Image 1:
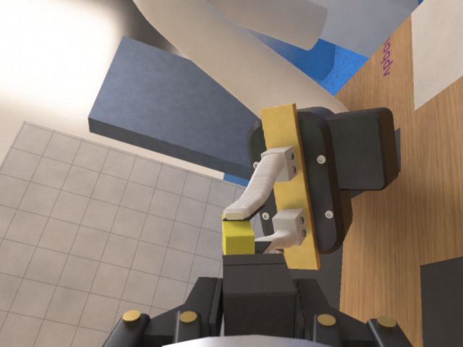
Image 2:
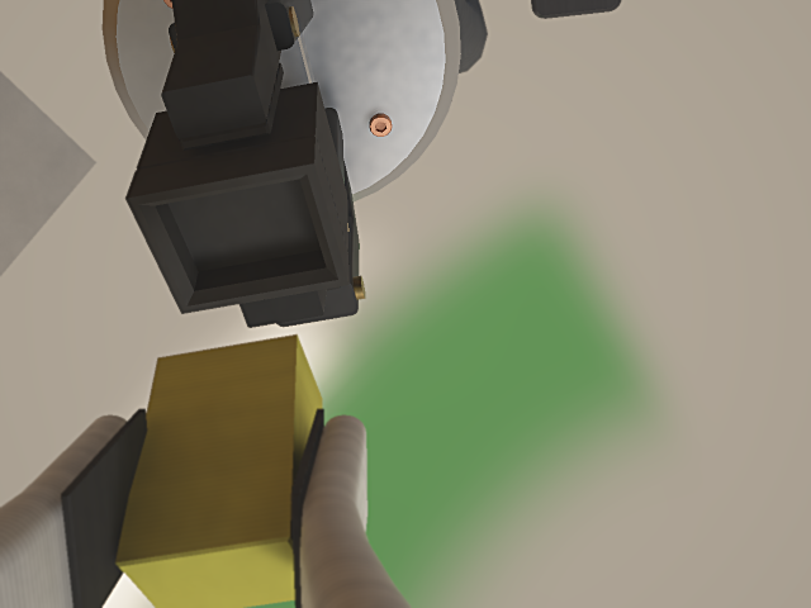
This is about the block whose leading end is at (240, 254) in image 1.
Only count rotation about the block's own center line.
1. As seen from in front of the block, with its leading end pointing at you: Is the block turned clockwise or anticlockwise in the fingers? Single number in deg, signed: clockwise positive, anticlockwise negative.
10
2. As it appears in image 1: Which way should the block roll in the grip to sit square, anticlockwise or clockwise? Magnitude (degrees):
anticlockwise, 10 degrees
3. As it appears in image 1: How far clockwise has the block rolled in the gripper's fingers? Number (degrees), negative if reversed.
10
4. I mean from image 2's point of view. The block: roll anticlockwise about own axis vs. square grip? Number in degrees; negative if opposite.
10
